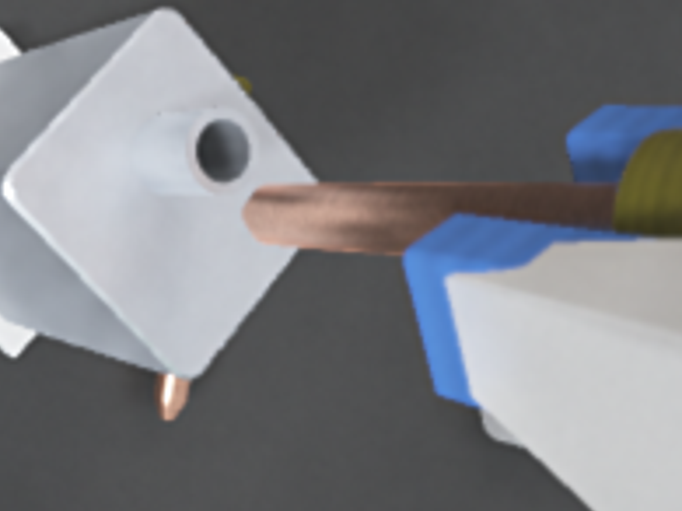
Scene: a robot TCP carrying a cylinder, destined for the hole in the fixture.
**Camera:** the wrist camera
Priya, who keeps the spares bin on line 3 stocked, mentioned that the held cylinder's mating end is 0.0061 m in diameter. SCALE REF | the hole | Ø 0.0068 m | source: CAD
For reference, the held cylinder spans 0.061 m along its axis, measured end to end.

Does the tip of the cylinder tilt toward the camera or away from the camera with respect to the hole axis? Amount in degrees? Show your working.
If it were straight, the cylinder would be seen about 34° from end-on
It's seen about 34° from end-on
Its rear end leans 34 - 34 = 0°
Answer: 0°
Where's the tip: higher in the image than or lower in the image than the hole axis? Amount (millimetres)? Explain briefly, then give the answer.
Tip at (250, 213), hole at (223, 150)
Gap along the axis ≈ 2.9 mm
Pushed straight in, it lands at (235, 212)
Its miss has a component of 62.1 px down in the image
Scale that way ≈ 9.59 px/mm
Offset = 62.1 / 9.59 = 6.5 mm
Answer: Lower, 6.5 mm
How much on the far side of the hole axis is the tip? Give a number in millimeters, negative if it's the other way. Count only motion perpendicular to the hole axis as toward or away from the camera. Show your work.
Tip at (250, 213), hole at (223, 150)
Gap along the axis ≈ 2.9 mm
Pushed straight in, it lands at (235, 212)
Its miss has a component of 11.6 px away from the camera
Scale that way ≈ 7.98 px/mm
Offset = 11.6 / 7.98 = 1.5 mm
Answer: 1.5
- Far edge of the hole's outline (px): (250, 151)
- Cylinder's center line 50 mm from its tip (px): (660, 228)
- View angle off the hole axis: 32°
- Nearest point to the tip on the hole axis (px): (238, 150)
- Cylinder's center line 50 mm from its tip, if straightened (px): (662, 225)
